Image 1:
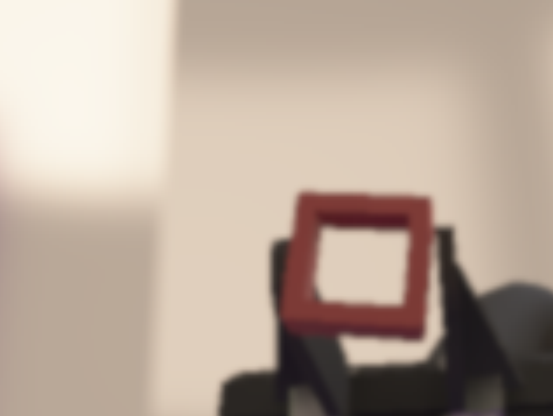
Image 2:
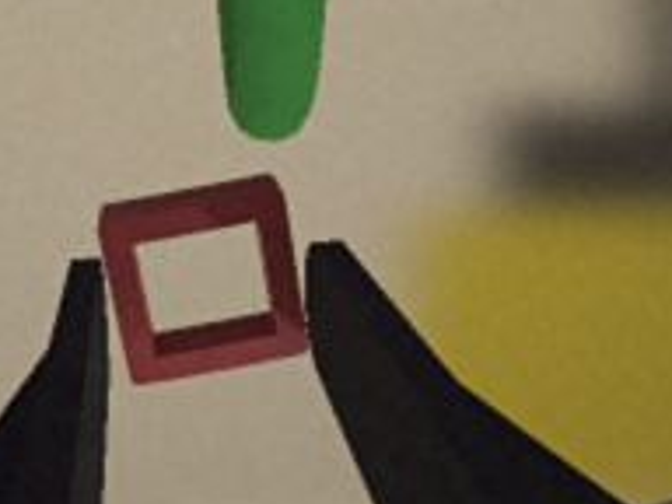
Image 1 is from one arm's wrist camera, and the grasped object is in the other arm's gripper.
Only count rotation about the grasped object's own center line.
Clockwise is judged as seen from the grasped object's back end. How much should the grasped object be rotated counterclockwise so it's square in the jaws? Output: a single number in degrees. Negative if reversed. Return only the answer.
-8
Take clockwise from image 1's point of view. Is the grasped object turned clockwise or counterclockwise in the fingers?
Clockwise
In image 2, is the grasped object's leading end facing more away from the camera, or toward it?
Away
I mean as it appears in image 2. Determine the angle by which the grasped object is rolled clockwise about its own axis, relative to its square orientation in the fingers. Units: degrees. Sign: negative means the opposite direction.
-8
